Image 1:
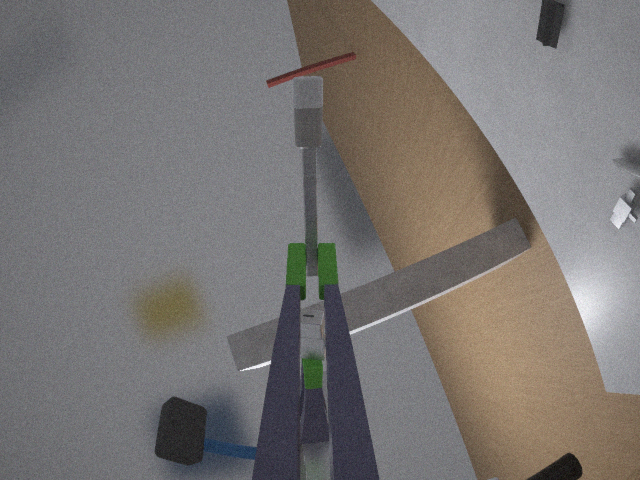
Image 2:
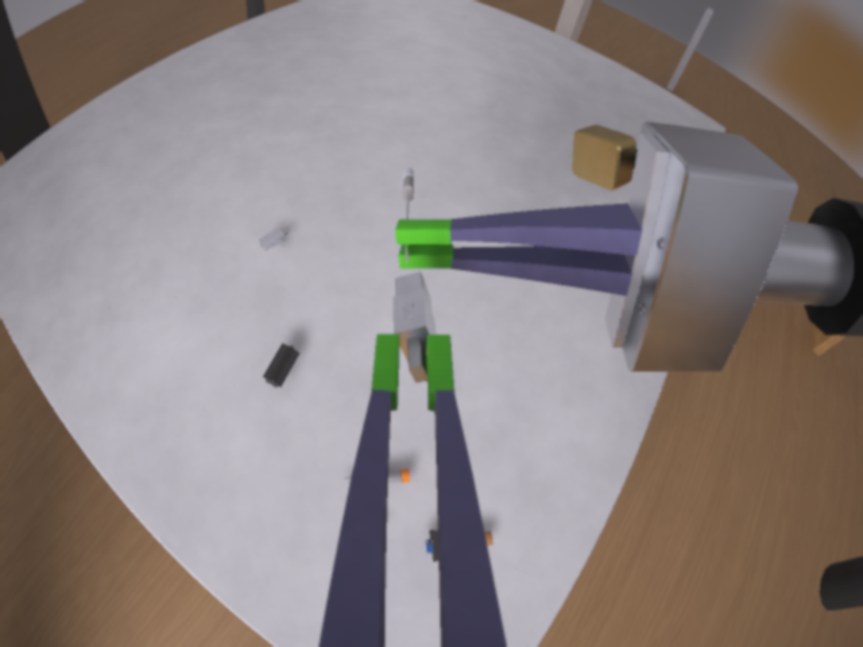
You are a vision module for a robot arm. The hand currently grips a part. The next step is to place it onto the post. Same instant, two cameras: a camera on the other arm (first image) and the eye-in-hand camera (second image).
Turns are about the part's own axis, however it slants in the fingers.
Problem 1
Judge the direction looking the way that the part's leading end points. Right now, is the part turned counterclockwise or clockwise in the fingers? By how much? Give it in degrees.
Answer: counterclockwise, 17 degrees
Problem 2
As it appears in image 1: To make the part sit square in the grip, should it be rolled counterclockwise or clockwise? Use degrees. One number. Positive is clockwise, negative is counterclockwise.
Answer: -17
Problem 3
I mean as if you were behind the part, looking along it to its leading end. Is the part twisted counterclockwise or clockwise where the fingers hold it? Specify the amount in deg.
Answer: counterclockwise, 17 degrees
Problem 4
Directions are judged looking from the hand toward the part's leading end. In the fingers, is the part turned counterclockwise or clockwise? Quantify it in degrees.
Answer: counterclockwise, 17 degrees
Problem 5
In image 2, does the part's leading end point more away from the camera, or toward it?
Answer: away
